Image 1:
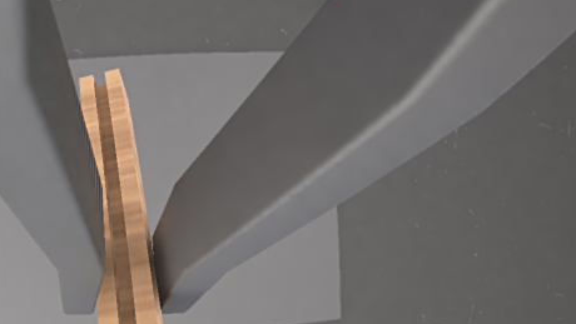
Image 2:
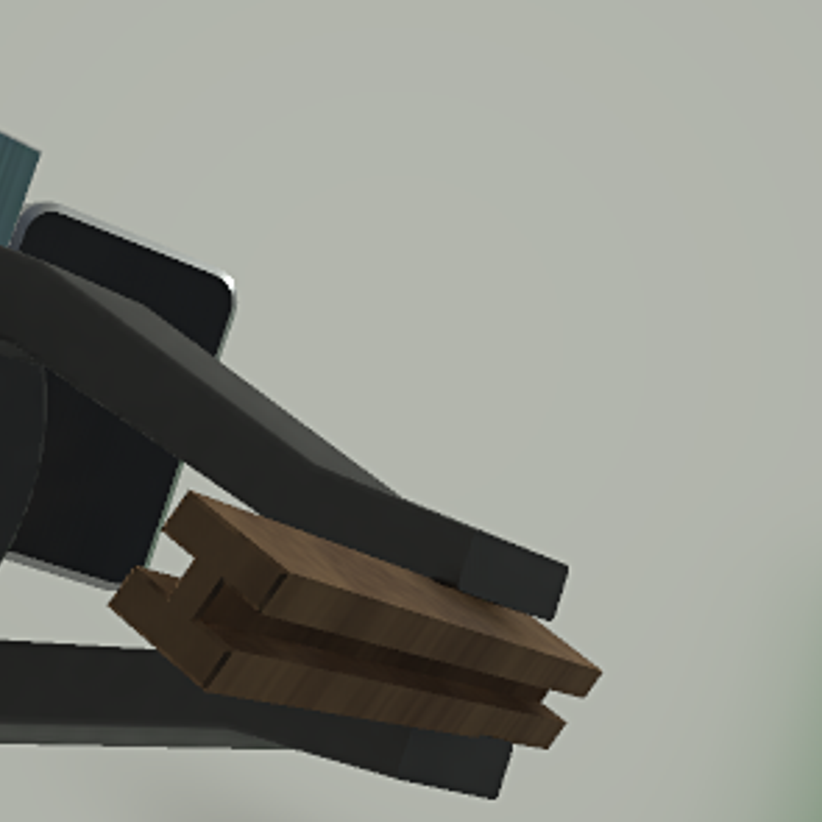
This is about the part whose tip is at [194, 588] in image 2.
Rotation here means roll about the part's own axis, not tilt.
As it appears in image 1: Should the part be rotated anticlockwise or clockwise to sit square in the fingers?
Clockwise
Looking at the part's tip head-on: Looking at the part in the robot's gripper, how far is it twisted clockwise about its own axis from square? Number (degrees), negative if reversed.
19
